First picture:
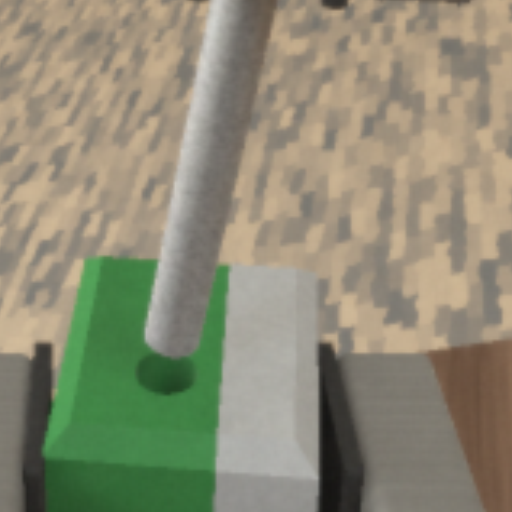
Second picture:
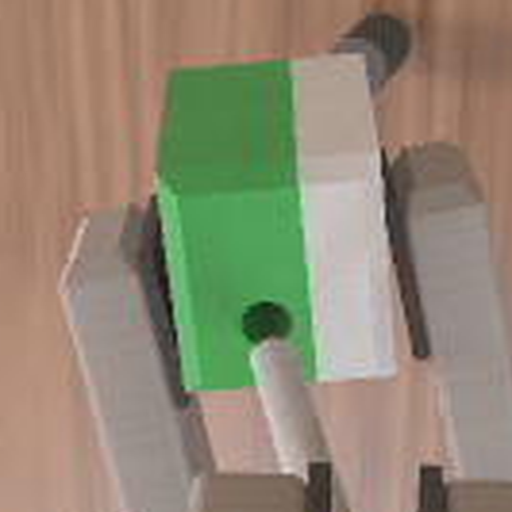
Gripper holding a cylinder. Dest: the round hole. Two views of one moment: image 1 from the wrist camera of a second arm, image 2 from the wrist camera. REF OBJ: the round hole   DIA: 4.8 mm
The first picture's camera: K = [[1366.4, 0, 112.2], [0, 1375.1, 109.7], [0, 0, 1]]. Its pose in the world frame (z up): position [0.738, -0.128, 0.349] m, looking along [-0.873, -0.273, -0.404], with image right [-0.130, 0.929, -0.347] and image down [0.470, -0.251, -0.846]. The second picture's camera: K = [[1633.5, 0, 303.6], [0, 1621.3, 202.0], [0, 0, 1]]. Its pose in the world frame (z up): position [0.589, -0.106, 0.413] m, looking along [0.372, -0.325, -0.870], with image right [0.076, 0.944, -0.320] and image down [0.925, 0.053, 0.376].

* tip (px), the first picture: (170, 343)
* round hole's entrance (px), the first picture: (166, 372)
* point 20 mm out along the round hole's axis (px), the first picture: (168, 153)
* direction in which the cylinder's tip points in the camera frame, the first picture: [-0.13, 0.82, 0.55]
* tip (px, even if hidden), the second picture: (271, 354)
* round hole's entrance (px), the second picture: (266, 324)
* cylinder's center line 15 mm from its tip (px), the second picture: (301, 447)
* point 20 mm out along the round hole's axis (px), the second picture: (268, 446)
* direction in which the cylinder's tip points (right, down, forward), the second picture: [-0.18, -0.43, 0.89]
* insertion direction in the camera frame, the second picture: [-0.03, -0.43, 0.90]
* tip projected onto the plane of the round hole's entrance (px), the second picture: (271, 333)
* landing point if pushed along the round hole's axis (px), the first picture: (170, 381)

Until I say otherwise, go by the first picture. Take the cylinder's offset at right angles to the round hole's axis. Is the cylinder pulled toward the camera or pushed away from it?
pulled

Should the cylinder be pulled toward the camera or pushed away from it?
pushed

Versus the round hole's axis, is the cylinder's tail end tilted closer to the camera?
yes

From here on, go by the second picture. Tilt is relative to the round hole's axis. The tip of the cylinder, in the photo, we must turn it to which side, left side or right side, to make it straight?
right

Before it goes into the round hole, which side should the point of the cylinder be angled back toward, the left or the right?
It should be angled back toward the right.
